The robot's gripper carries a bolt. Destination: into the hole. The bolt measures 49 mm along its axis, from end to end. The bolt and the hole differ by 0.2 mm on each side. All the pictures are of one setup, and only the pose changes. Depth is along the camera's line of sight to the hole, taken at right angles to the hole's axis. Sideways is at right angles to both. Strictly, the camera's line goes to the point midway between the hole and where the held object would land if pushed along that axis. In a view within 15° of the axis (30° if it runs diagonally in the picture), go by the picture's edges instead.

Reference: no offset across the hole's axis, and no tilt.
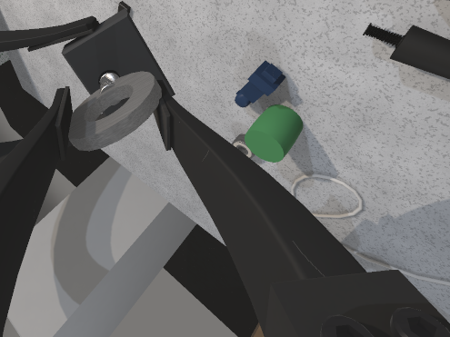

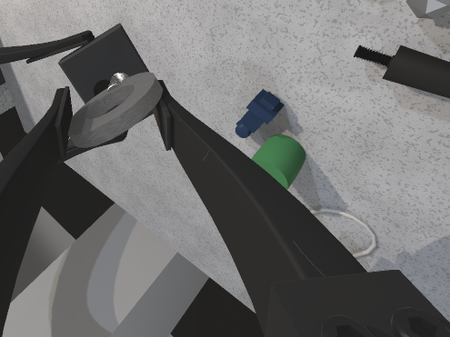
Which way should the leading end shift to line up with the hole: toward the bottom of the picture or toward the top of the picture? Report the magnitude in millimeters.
5 mm down
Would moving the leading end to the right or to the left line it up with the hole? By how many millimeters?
8 mm left
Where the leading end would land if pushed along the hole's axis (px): (120, 79)

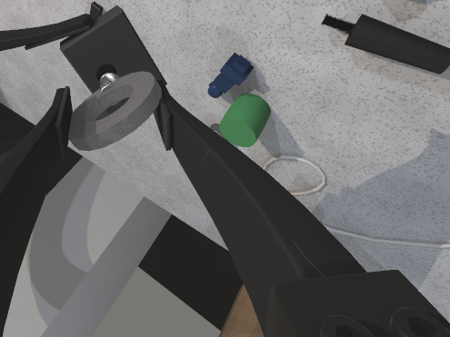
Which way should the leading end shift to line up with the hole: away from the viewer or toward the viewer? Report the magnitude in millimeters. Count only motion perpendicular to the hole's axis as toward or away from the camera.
0 mm
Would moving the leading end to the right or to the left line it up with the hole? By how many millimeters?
0 mm
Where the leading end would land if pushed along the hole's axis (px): (106, 74)

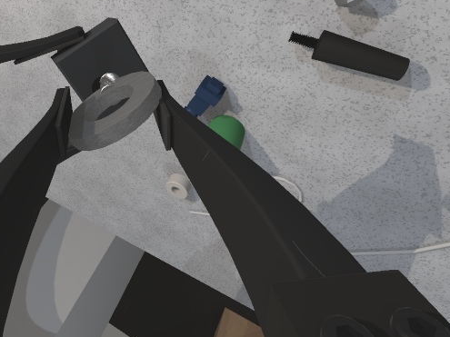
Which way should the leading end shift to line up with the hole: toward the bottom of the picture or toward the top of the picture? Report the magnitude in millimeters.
3 mm down
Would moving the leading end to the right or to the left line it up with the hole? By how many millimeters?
3 mm left
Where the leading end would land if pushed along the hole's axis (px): (108, 80)

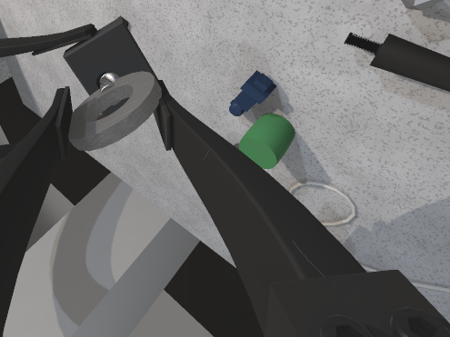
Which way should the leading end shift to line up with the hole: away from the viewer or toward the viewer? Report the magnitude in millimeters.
5 mm away
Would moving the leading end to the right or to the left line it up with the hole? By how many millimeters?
2 mm left
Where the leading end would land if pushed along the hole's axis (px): (109, 73)

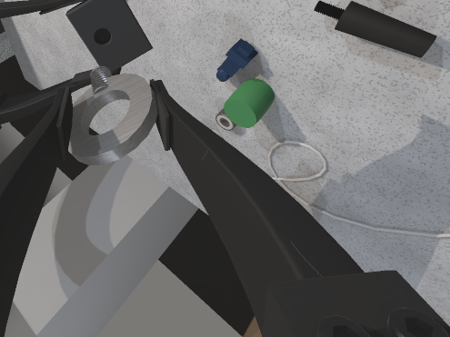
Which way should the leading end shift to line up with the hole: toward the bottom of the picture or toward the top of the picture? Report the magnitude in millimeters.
5 mm up
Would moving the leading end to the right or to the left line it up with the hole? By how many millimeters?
1 mm right
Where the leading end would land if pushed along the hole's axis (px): (100, 44)

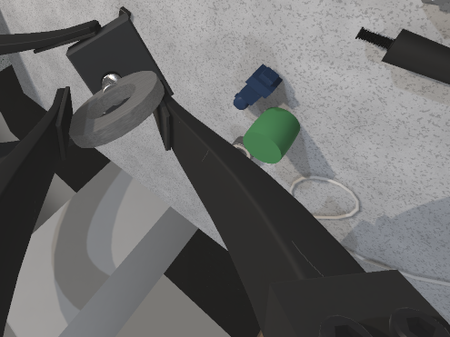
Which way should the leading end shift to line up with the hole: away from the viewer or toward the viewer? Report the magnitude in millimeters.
2 mm away
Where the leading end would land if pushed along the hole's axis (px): (111, 77)

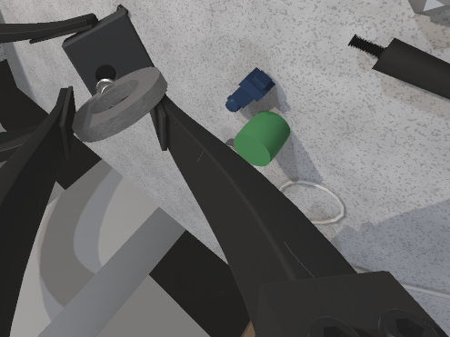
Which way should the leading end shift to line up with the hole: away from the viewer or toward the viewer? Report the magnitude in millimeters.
3 mm toward
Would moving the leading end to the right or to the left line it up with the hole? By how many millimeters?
0 mm
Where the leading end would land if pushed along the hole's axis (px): (105, 80)
